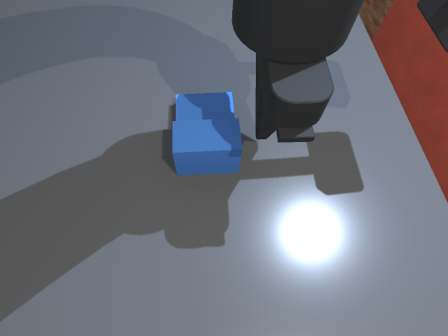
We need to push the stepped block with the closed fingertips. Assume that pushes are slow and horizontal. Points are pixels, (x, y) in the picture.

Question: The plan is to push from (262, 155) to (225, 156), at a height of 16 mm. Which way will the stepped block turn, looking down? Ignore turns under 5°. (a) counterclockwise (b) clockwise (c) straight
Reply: b
